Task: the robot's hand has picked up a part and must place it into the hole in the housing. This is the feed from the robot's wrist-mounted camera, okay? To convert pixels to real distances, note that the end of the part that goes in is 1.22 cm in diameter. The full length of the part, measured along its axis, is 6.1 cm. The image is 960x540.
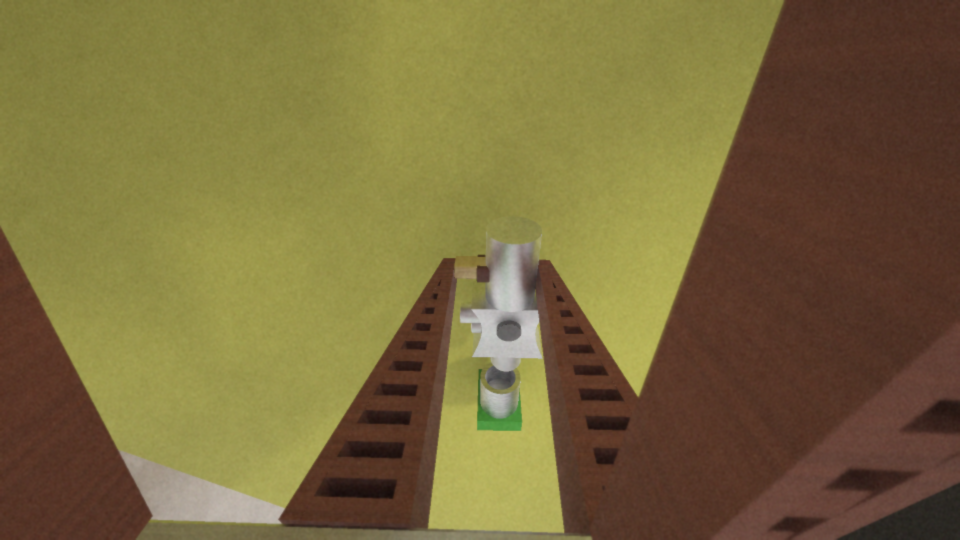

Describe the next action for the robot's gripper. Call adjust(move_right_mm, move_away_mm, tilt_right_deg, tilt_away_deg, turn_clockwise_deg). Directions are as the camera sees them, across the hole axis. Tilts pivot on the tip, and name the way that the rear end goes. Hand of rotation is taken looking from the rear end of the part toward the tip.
adjust(-1.7, 7.6, 0, 0, 0)
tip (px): [505, 360]
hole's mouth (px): [500, 376]
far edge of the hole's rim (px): [501, 364]
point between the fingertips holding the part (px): [496, 270]
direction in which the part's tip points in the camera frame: [0.00, 0.80, 0.60]
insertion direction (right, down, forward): [0.00, 0.80, 0.60]
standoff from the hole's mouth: 21.3 mm
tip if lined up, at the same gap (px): [502, 345]
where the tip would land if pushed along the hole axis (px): [503, 391]
